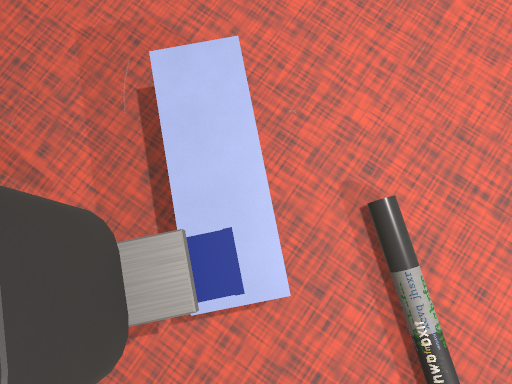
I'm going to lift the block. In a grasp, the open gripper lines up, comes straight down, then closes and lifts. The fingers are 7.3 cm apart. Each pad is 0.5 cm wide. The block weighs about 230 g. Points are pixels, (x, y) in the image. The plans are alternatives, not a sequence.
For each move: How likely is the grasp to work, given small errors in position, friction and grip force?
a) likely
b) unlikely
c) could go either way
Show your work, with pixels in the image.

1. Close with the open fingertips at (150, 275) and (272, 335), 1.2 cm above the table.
Way in: clear.
The fingers overlap it by 2.7 cm from their tips.
They meet a corner or a slope.
That's too steep for friction to hold.
Answer: b

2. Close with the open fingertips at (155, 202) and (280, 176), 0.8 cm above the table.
Way in: clear.
The fingers overlap it by 3.1 cm from their tips.
Width at the pads: 4.7 cm
Once gripped, the pads press on it head-on.
Weight: about 230 g
Center of mass: (219, 175), 0.6 cm horizontally from the middle of where it's gripped
The pads can hold that.
Answer: a

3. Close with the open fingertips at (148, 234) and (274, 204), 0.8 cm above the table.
Way in: clear.
The fingers overlap it by 3.2 cm from their tips.
Width at the pads: 4.8 cm
Once gripped, the pads press on it about 5° from head-on.
Weight: about 230 g
Center of mass: (219, 175), 2.1 cm horizontally from the middle of where it's gripped
The pads can hold that.
Answer: a

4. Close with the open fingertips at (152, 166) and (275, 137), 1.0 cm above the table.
Way in: clear.
The fingers overlap it by 2.9 cm from their tips.
Width at the pads: 4.7 cm
Once gripped, the pads press on it head-on.
Weight: about 230 g
Center of mass: (219, 175), 1.7 cm horizontally from the middle of where it's gripped
The pads can hold that.
Answer: a

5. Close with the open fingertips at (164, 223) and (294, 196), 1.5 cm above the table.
Way in: clear.
The fingers overlap it by 2.4 cm from their tips.
Width at the pads: 4.7 cm
Once gripped, the pads press on it head-on.
Weight: about 230 g
Center of mass: (219, 175), 1.9 cm horizontally from the middle of where it's gripped
The pads can hold that.
Answer: a
